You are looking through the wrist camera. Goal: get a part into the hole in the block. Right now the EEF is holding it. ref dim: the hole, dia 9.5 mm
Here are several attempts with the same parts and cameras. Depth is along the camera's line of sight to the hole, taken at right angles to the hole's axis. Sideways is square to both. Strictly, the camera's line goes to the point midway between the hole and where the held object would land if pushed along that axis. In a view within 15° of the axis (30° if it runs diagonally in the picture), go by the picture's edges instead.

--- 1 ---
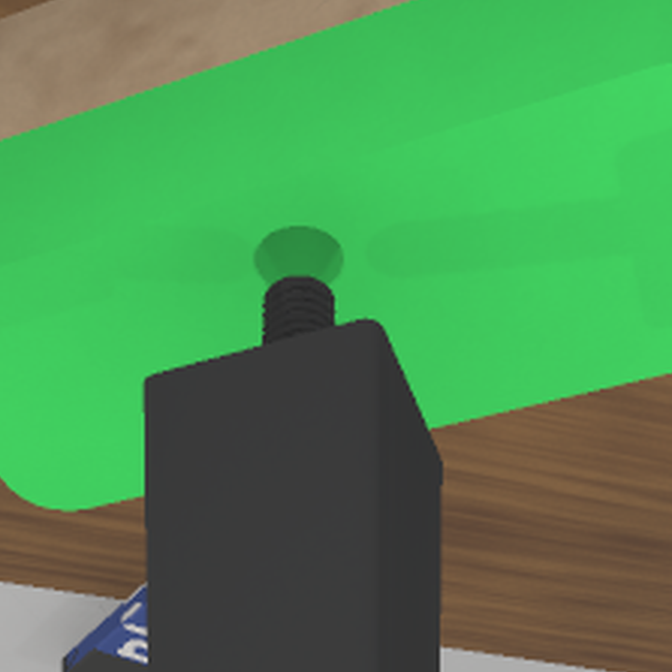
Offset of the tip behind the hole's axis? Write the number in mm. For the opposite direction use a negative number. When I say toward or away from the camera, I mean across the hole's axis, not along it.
0.0

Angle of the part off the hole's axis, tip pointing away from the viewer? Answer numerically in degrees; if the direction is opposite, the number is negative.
0
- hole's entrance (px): (299, 262)
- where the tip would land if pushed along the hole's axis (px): (299, 262)
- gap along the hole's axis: 4.8 mm

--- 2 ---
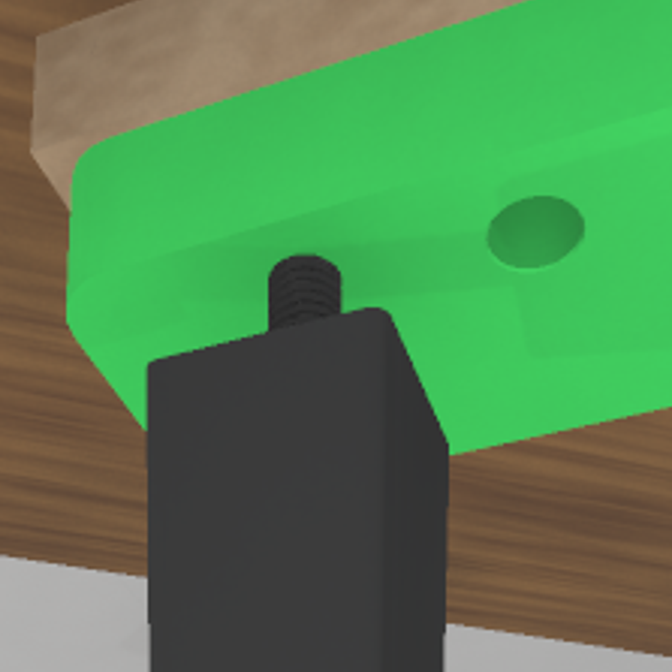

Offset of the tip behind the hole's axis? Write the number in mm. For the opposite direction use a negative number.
+3.3

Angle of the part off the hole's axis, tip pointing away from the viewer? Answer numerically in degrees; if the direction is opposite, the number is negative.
-2
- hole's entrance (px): (534, 235)
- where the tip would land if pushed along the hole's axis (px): (305, 276)
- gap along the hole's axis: 0.3 mm

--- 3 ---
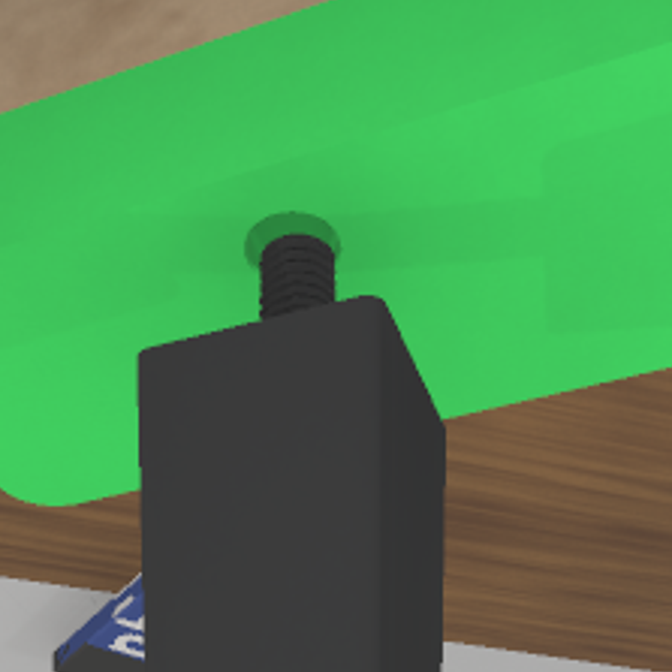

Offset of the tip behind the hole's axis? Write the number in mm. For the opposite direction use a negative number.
-0.2

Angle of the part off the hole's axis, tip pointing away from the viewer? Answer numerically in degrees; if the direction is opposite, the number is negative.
-4
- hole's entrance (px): (292, 249)
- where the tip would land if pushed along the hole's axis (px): (297, 248)
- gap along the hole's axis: 1.2 mm

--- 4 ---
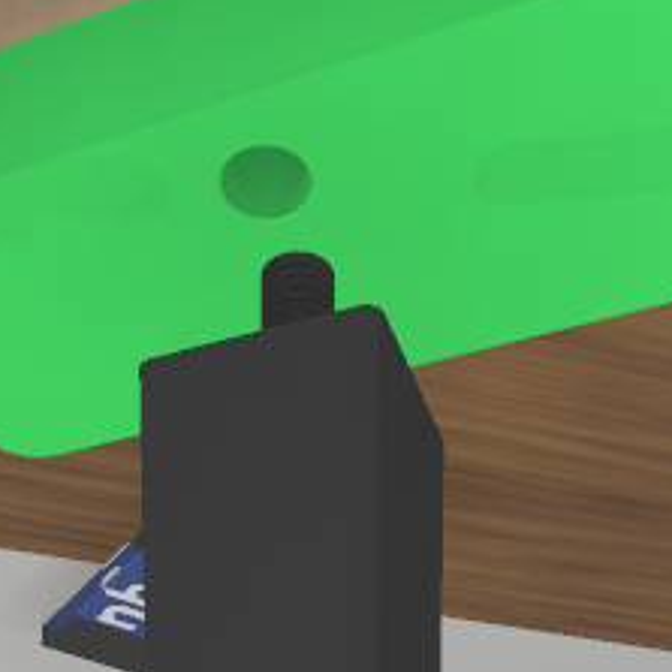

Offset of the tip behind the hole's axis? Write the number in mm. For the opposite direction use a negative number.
+1.7

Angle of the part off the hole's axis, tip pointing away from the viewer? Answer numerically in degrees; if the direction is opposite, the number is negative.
-3
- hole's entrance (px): (266, 185)
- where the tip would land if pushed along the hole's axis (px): (297, 198)
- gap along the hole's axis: 9.6 mm

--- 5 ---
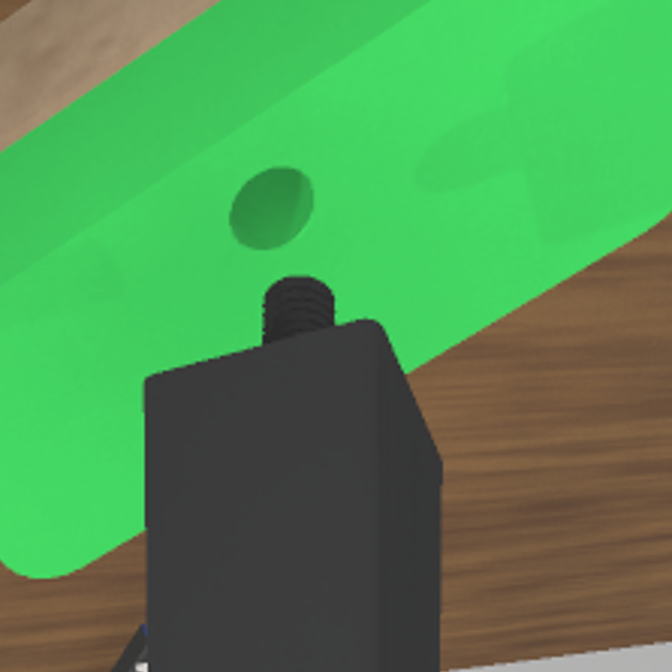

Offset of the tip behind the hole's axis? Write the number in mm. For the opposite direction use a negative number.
+2.3

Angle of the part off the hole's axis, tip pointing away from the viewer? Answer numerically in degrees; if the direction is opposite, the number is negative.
-1
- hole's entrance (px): (273, 211)
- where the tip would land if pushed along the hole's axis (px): (267, 235)
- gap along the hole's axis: 10.2 mm
